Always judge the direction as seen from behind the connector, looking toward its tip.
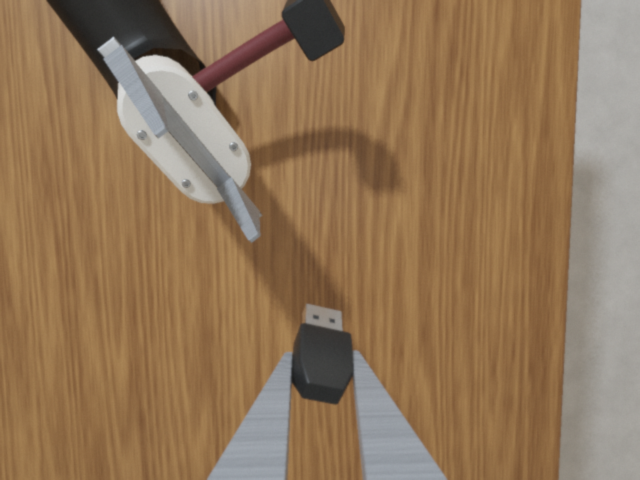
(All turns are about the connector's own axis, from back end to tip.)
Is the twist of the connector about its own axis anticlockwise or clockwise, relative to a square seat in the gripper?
Clockwise

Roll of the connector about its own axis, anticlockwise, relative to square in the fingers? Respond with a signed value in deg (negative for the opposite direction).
-17
